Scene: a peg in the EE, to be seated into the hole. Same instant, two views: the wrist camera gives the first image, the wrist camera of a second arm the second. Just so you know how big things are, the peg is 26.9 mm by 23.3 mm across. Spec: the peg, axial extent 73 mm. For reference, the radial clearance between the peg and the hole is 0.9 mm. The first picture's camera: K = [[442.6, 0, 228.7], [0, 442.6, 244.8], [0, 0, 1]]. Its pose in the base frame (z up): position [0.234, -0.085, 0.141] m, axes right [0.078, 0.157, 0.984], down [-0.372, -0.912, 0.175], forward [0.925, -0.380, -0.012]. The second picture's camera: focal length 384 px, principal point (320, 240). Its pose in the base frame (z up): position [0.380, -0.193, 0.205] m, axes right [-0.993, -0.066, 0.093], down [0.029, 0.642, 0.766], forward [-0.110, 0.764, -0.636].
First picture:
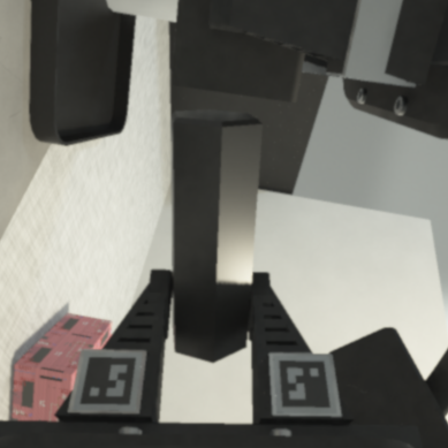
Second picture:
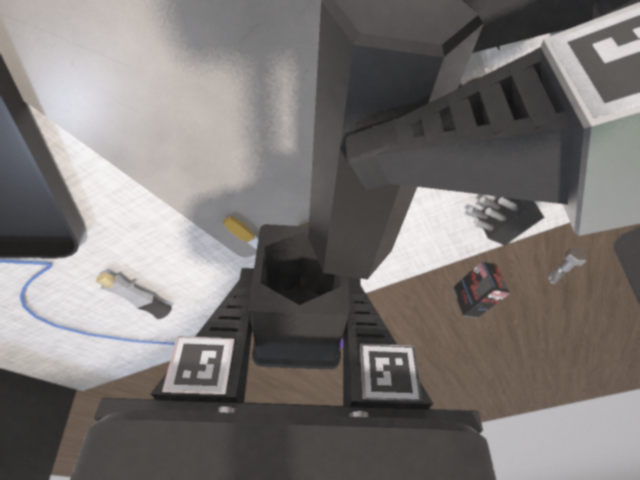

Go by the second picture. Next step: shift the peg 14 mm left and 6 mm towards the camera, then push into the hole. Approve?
Not yet. Swing the peg's tail end 5° away from the camera, pivoting on its leading end. Twist it 22° clockwise, as seen from its tail end. Then make that move, and slide it straight in.
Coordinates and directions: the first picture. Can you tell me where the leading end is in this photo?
(215, 114)
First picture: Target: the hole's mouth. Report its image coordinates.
(232, 90)
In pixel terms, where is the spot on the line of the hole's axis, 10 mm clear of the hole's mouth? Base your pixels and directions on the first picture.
(227, 124)
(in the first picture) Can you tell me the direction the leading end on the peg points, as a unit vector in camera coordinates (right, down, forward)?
[0.04, -0.92, -0.39]
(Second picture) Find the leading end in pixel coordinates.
(349, 246)
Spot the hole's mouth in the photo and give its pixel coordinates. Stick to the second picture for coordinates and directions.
(301, 265)
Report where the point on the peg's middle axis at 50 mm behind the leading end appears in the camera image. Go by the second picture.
(377, 119)
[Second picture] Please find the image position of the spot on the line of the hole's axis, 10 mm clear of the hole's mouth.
(302, 247)
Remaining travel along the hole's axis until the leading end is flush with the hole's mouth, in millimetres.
6 mm
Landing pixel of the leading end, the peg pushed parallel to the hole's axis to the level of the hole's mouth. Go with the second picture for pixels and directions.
(347, 257)
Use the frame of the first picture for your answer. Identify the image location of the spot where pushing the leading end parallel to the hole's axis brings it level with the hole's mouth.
(217, 91)
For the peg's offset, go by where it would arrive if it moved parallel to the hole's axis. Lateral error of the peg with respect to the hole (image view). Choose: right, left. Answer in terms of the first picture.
Left
